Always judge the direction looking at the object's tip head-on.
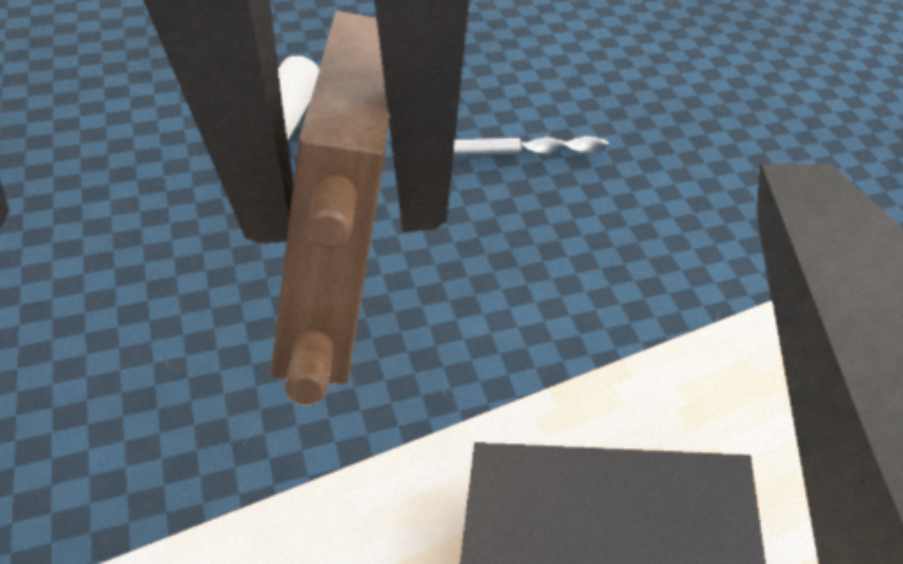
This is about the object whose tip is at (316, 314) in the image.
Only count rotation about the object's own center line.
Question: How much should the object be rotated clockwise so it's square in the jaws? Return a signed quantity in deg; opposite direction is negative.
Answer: -14
